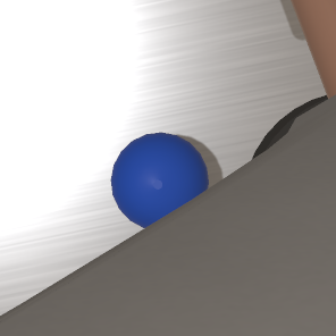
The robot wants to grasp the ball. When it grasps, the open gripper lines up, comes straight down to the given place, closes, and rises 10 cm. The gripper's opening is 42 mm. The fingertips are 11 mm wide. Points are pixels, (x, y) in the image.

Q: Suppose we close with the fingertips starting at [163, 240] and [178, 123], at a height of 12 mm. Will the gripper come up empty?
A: No.
